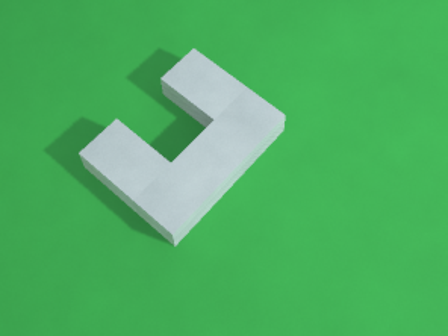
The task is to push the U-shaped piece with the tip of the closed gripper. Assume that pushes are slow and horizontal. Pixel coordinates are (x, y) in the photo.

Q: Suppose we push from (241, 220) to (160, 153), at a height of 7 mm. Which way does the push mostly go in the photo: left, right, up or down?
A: left

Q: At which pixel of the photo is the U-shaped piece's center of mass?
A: (190, 145)

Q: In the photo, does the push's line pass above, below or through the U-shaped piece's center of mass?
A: Below it

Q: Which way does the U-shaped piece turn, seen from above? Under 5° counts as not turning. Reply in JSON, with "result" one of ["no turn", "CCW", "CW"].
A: {"result": "CW"}
